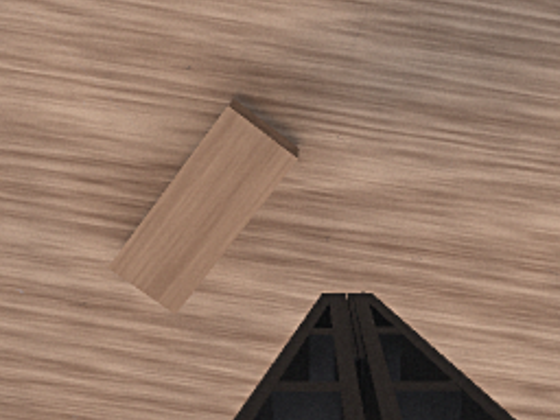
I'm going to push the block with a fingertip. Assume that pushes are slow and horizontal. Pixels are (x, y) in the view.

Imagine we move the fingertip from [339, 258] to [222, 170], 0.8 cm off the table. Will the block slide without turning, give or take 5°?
No
